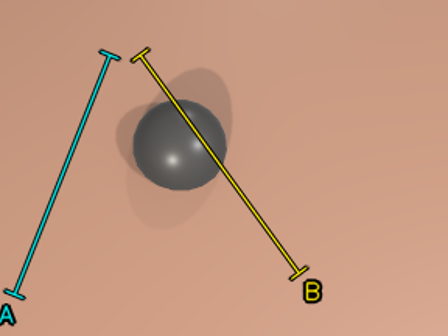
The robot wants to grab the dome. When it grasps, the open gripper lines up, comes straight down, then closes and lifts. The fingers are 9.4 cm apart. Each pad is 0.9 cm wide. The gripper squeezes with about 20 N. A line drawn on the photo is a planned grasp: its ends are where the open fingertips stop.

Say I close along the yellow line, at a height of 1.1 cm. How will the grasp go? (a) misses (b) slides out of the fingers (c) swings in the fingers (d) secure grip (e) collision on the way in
b
